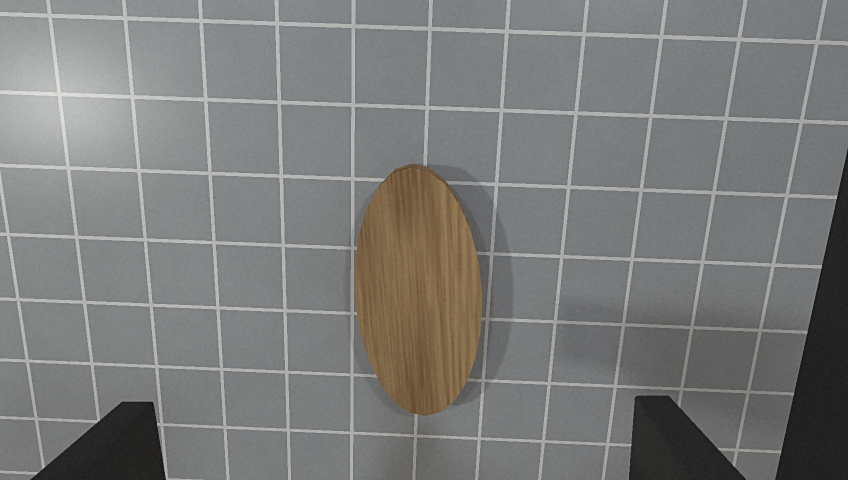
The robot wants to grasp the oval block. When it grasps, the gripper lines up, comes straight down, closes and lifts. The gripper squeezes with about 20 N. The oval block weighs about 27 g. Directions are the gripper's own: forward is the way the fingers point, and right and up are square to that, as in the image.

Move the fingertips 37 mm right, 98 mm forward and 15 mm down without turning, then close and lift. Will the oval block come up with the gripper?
No

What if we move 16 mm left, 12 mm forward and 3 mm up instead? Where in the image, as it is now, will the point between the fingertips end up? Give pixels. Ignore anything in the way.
[324, 397]

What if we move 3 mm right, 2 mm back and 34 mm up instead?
[402, 284]

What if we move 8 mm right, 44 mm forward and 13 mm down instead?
[435, 391]

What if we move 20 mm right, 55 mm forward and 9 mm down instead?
[474, 357]

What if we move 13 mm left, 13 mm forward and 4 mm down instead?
[342, 424]

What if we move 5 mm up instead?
[392, 418]
